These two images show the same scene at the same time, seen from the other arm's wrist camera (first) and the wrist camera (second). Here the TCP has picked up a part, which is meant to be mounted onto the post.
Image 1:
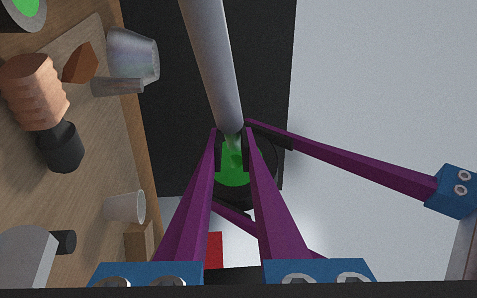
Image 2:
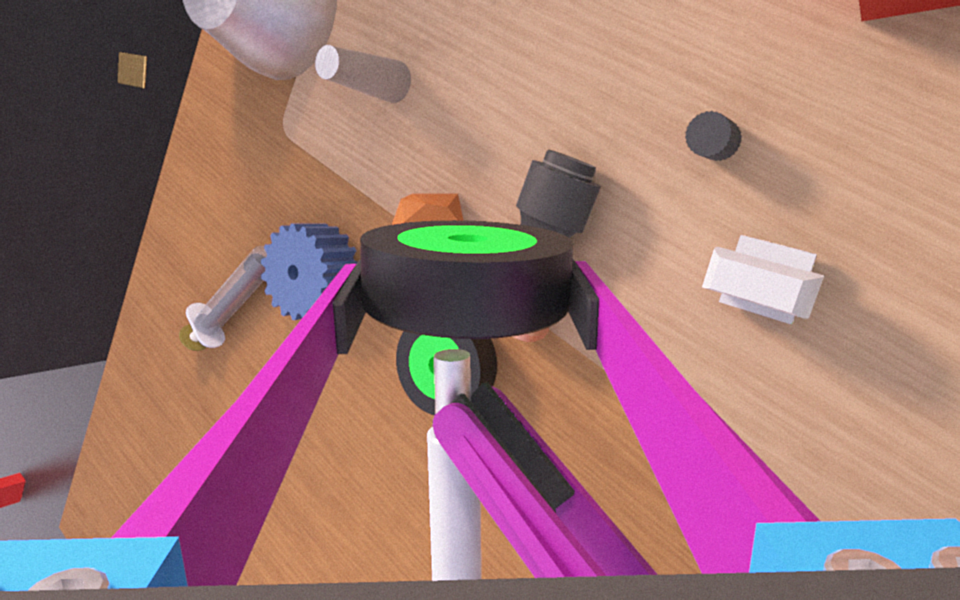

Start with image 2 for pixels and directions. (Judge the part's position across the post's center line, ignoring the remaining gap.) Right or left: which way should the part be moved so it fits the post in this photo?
left

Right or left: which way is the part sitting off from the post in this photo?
right

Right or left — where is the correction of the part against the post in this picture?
Left

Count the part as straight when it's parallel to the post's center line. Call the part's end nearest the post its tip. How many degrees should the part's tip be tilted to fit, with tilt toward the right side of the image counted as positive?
2°

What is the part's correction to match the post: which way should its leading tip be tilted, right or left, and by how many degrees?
Right, 2 degrees

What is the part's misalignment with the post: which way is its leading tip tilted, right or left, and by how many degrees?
Left, 2 degrees
